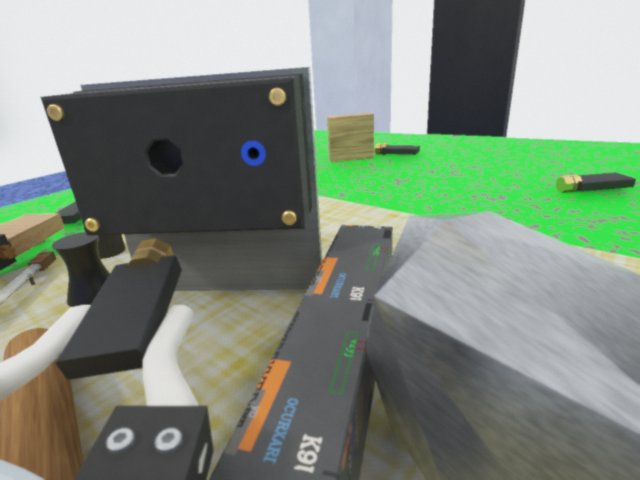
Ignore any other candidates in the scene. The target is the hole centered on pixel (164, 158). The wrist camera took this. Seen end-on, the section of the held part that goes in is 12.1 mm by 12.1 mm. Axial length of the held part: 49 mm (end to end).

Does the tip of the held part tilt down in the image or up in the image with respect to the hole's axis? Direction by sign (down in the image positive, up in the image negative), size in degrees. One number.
-7
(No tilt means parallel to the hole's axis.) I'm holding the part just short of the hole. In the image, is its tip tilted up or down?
Up
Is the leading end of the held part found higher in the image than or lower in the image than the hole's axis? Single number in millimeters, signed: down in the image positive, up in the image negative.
27.8
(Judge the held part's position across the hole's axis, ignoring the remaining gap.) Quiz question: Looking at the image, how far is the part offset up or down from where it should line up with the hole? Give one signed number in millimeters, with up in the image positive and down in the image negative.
-27.8 mm
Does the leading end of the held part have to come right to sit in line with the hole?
No
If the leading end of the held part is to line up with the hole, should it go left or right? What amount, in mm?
Left, 2.2 mm
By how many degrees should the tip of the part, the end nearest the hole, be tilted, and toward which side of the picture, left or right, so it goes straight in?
9° to the right
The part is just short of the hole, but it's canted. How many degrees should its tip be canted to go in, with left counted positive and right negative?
-9°
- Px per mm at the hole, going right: 2.6
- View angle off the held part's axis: 37 deg
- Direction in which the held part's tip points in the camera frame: [-0.07, -0.53, 0.85]
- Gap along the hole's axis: 22.1 mm
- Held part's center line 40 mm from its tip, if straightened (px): x=86, y=323
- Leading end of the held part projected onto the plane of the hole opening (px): x=180, y=228
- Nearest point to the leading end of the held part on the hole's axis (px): x=134, y=173
